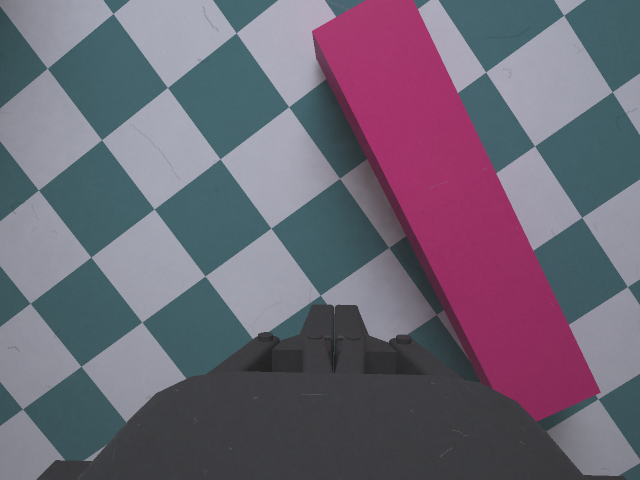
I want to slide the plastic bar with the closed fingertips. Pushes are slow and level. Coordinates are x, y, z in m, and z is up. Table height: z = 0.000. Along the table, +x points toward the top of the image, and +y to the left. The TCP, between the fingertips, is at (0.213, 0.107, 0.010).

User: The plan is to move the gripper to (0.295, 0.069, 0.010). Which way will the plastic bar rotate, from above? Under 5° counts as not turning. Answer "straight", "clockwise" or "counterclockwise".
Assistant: clockwise

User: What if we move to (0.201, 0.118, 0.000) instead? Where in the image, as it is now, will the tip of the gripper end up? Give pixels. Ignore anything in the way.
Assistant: (308, 345)

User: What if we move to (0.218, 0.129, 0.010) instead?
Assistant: (278, 313)
